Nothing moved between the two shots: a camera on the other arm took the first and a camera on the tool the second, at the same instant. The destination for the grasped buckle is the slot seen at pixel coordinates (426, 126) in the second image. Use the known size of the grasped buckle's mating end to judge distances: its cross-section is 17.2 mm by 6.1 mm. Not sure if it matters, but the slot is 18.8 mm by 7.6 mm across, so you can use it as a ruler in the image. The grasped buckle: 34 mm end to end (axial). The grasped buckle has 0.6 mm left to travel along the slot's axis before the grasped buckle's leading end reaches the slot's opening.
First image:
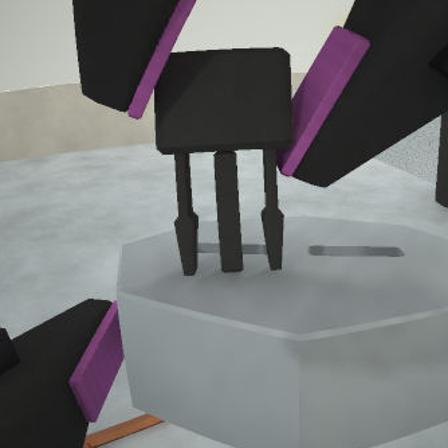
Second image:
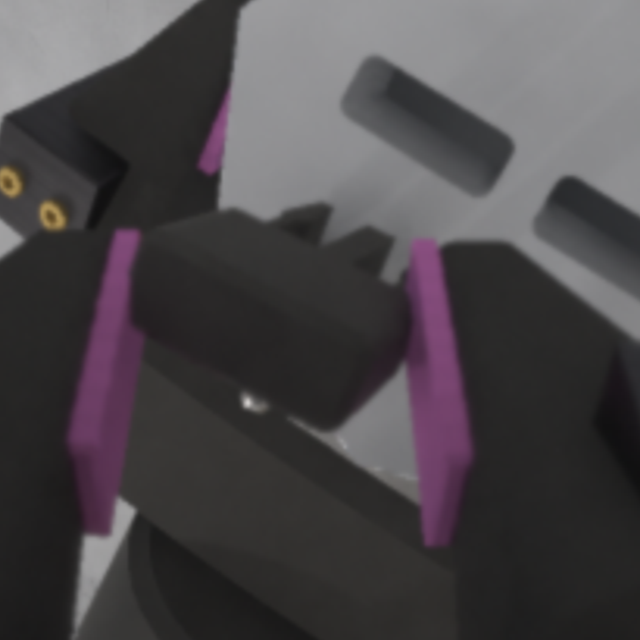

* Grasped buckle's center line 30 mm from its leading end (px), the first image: (222, 81)
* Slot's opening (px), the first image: (233, 248)
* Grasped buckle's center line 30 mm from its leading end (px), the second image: (257, 320)

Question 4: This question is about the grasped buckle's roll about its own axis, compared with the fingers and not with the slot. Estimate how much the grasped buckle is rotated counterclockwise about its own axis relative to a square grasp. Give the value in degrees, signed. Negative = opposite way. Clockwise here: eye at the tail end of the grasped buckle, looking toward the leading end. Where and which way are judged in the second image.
-20

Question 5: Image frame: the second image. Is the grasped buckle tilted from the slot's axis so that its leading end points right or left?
Right

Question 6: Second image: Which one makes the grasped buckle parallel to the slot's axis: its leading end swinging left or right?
Left

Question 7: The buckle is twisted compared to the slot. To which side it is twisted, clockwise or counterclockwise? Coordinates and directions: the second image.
Counterclockwise

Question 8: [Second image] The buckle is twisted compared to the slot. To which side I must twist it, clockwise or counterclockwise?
Clockwise

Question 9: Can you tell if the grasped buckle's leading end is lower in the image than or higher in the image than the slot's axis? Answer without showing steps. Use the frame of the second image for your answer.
Lower

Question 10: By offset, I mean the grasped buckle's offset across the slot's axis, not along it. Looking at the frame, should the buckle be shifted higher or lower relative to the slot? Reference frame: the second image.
Higher
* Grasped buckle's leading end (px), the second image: (373, 255)

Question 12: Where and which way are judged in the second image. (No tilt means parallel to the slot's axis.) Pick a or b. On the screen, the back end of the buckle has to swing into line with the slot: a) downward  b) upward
a

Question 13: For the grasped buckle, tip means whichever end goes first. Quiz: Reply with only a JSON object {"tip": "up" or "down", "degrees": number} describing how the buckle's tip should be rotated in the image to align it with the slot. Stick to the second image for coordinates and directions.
{"tip": "up", "degrees": 3}
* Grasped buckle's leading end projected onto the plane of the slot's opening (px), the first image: (233, 271)
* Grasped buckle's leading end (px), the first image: (232, 268)
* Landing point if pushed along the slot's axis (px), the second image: (374, 254)

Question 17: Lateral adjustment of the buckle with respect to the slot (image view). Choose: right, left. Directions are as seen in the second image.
Right

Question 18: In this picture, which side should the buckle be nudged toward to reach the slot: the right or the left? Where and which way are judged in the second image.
It should be nudged toward the right.
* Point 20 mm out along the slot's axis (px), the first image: (233, 145)
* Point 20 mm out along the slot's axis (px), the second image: (373, 153)
